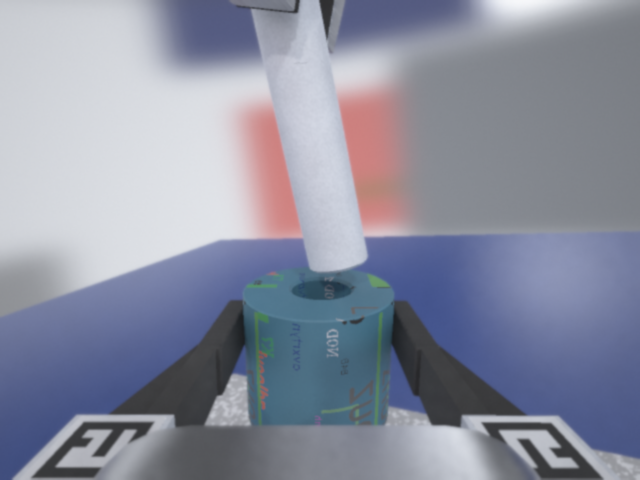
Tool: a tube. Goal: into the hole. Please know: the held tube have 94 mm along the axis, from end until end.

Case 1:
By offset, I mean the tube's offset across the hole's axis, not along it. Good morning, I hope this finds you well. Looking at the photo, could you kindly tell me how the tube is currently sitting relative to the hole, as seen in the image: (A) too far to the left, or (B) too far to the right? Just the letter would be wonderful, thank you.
B

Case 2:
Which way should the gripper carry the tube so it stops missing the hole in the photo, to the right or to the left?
It should carry it to the left.

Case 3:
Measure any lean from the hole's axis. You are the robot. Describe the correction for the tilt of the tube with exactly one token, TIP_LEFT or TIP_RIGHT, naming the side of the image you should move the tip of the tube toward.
TIP_LEFT

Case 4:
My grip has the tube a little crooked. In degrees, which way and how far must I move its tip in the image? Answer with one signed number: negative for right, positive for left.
12°

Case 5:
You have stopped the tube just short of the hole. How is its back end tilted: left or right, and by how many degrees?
Left, 12°

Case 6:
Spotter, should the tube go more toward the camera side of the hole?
No

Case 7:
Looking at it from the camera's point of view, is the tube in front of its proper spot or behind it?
front

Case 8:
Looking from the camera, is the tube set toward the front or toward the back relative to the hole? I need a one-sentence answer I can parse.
It is set toward the front.
